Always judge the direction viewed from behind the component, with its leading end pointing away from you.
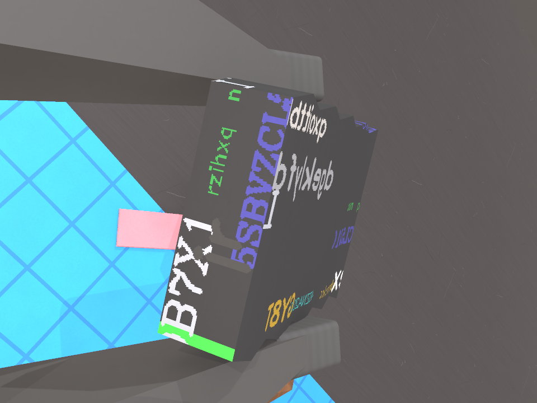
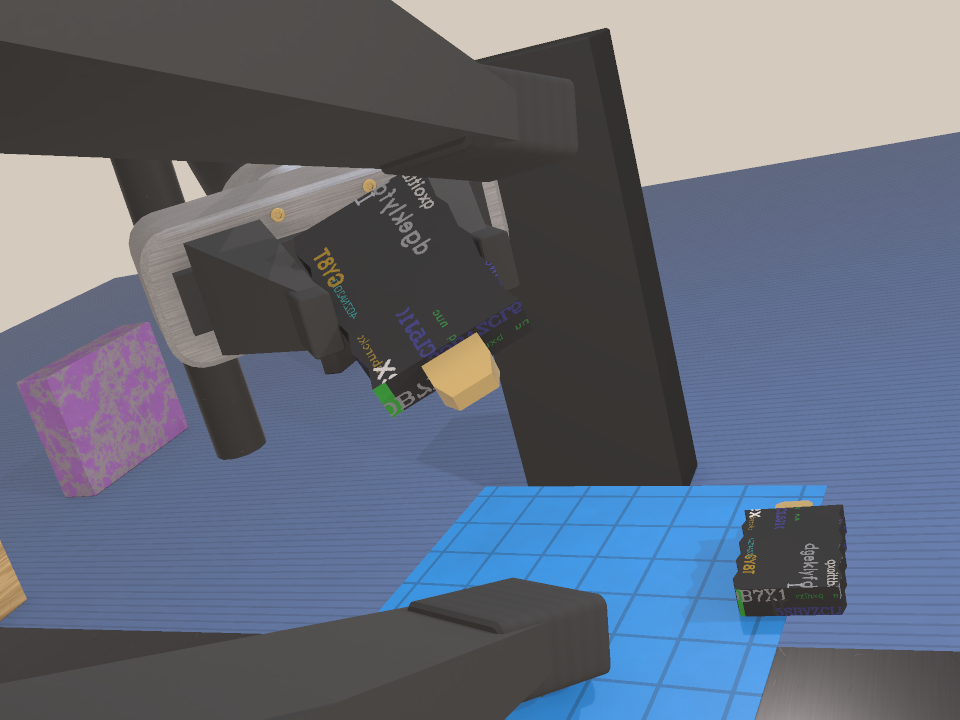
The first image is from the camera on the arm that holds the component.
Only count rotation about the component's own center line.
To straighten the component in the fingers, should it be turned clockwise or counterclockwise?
Counterclockwise

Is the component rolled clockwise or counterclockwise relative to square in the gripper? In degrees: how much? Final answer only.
18° clockwise

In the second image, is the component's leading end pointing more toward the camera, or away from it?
Toward
